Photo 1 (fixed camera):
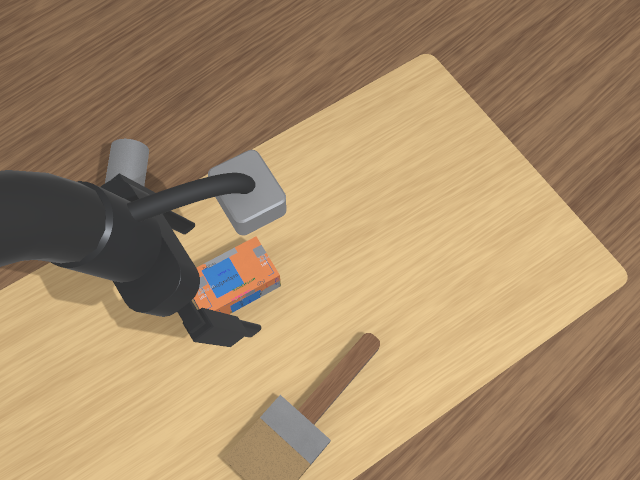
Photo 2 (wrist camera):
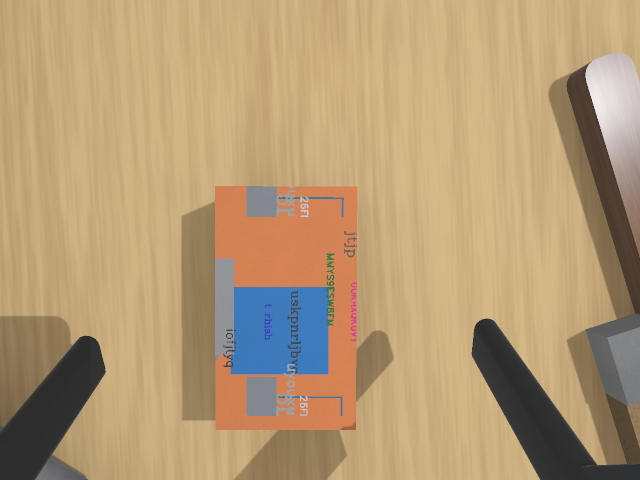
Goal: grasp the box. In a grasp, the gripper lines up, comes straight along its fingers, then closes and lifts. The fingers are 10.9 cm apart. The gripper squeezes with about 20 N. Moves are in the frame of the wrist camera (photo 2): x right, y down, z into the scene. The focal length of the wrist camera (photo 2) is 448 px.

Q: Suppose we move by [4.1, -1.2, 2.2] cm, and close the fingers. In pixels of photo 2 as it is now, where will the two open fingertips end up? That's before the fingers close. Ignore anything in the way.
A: [252, 302] and [567, 288]

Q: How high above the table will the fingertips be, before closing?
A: 1.7 cm

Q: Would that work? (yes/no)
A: no

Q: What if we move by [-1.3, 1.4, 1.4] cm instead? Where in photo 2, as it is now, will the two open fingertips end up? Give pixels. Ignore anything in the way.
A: [84, 387] and [417, 373]

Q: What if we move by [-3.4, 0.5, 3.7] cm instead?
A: [61, 342] and [348, 330]

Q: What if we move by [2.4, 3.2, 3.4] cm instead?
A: [212, 417] and [504, 404]

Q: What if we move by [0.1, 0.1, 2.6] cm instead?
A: [143, 338] and [450, 324]
